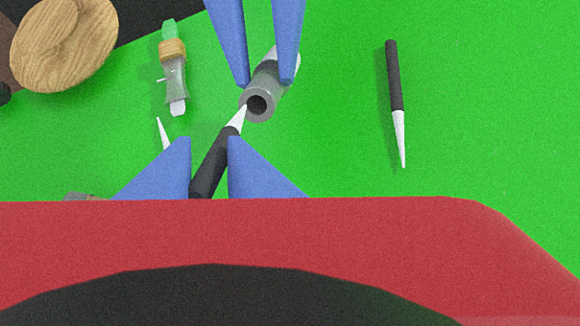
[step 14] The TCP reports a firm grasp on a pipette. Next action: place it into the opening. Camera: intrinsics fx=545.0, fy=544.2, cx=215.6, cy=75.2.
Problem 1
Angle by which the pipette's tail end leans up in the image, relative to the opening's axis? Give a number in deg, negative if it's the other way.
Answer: -1
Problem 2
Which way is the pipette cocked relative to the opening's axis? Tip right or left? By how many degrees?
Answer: left, 1°
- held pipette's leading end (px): (245, 105)
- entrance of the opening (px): (256, 105)
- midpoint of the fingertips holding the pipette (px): (209, 160)
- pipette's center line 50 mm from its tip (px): (220, 152)
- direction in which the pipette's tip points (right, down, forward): [0.20, -0.24, 0.95]
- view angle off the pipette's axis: 19°
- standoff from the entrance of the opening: 3 mm
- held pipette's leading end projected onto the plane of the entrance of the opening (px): (246, 104)
